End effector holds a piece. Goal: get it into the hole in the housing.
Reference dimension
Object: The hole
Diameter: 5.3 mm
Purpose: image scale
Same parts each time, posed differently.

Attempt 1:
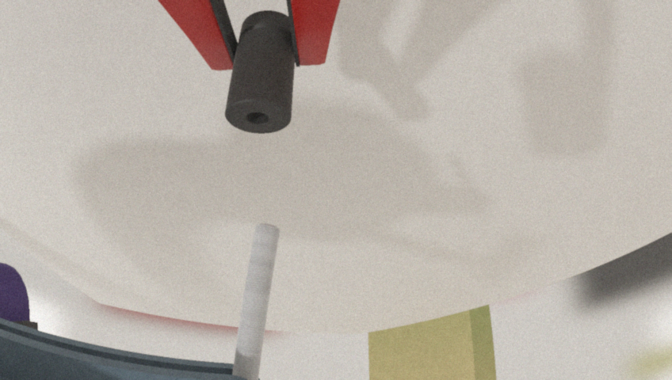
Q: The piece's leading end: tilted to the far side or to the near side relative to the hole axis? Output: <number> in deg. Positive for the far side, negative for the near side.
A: 1
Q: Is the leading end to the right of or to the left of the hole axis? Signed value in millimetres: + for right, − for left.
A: 3.8
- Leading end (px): (268, 225)

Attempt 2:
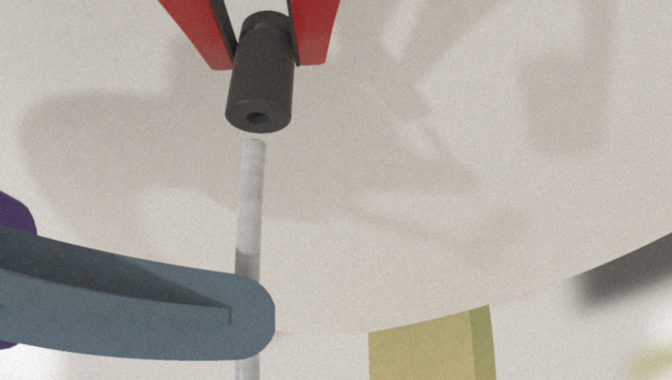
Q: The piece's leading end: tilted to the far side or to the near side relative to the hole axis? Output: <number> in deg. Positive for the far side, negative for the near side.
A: 0
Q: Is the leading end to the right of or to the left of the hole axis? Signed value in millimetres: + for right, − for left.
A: 0.0
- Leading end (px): (255, 142)

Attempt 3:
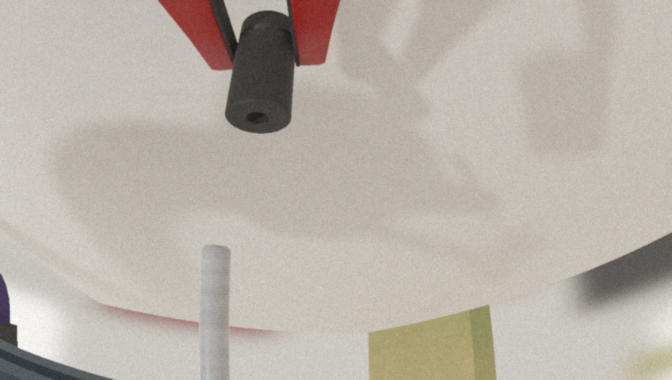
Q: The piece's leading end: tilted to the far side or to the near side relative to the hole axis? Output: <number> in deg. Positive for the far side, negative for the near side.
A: 0
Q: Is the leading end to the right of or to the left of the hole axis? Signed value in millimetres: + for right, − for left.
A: -5.7
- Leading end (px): (216, 246)

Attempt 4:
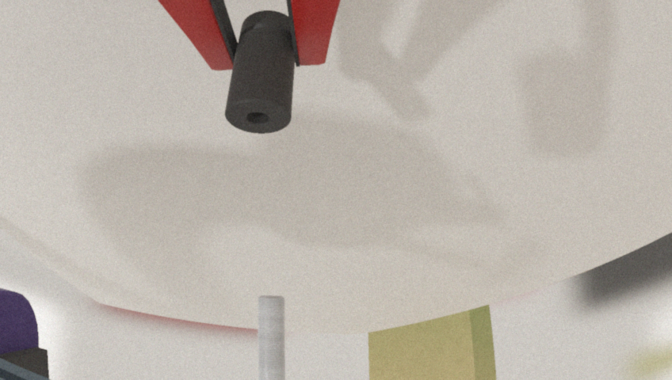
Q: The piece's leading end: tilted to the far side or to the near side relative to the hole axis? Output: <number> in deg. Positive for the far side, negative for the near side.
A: 0
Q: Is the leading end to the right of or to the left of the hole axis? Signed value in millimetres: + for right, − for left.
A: 4.6
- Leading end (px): (271, 295)

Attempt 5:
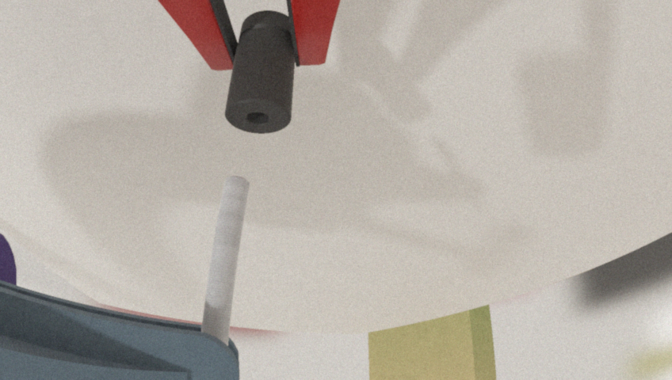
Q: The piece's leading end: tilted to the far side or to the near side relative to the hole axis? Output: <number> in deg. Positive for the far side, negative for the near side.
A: 2
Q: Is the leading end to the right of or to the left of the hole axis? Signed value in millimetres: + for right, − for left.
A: -2.8
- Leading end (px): (237, 179)
